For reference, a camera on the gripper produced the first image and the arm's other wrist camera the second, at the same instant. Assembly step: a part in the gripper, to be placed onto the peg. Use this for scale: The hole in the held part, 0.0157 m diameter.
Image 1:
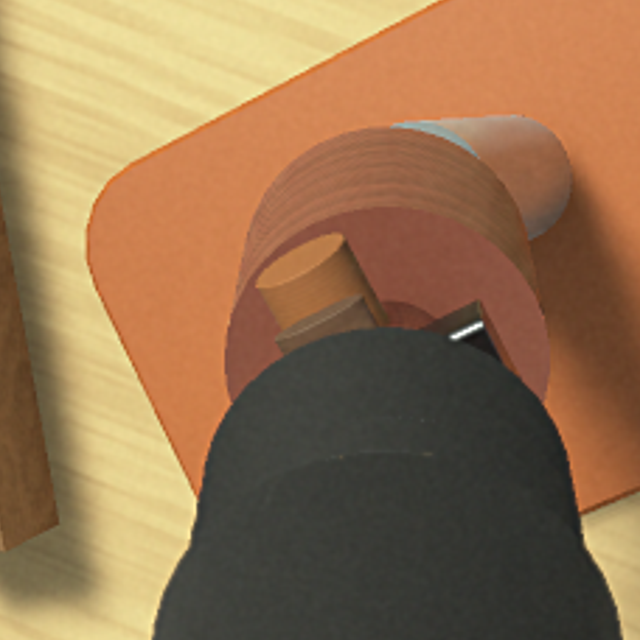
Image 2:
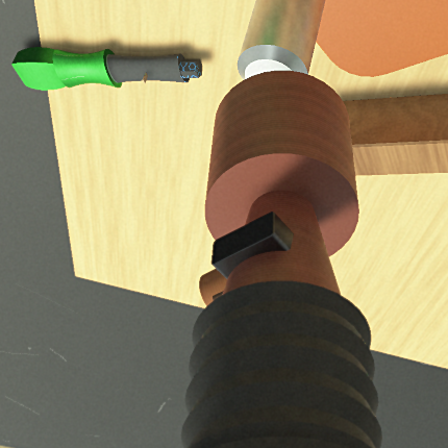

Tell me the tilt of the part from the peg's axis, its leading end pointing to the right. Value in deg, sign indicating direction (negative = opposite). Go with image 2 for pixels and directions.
-8
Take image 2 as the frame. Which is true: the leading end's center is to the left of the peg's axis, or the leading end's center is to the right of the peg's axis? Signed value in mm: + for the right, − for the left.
+4.6
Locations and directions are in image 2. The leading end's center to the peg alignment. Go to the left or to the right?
left
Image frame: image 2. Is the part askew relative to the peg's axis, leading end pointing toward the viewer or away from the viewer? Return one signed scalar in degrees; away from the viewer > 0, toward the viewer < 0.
+17
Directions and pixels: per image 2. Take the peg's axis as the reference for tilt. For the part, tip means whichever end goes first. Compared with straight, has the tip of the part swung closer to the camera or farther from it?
farther
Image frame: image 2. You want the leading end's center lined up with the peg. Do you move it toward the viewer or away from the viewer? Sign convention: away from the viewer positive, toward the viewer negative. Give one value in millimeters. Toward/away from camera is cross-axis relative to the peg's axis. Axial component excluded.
+2.9
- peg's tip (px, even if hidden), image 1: (410, 201)
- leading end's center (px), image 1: (387, 269)
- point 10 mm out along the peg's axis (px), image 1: (384, 206)
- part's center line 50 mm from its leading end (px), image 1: (387, 493)
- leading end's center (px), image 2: (281, 128)
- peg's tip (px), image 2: (270, 78)
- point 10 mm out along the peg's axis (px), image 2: (260, 115)
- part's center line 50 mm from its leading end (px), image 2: (281, 332)
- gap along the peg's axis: 13.9 mm
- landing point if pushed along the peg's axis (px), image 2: (294, 74)
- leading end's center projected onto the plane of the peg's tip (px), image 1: (422, 258)
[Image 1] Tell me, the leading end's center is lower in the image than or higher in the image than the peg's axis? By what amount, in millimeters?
lower, 5.3 mm
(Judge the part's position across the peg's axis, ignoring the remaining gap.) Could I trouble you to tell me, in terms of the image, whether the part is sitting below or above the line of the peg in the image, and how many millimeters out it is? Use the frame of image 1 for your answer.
Below, 5.3 mm
